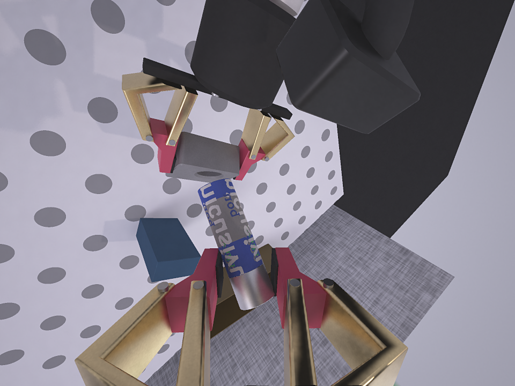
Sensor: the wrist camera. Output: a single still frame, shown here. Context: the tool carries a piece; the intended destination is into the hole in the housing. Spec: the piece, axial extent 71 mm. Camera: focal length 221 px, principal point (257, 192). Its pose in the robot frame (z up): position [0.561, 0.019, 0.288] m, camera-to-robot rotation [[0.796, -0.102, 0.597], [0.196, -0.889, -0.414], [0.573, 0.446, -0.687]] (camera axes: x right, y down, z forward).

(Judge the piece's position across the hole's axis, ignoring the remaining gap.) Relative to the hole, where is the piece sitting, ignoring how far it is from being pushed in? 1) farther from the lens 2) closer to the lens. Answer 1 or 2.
2
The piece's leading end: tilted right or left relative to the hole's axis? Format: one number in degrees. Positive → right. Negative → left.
-21
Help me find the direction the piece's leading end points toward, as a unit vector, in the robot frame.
[-0.11, 0.68, -0.73]
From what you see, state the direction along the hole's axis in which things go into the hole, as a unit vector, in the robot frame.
[0.20, 0.79, -0.57]
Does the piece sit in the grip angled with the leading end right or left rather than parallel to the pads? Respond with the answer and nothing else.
Left
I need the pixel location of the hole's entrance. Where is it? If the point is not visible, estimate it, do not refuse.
(209, 175)
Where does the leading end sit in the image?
(214, 185)
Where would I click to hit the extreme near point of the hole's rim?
(209, 172)
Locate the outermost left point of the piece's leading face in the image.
(197, 191)
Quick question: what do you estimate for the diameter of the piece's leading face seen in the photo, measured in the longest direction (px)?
35
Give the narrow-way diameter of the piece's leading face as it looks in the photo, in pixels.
9
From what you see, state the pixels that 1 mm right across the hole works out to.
1.1
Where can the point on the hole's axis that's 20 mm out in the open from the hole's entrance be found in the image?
(208, 197)
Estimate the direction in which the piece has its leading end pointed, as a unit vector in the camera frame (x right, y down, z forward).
[-0.37, -0.92, 0.15]
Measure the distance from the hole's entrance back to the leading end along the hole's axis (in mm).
24
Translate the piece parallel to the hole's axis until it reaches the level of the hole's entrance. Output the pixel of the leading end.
(215, 147)
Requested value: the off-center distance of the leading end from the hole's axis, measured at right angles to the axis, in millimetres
67
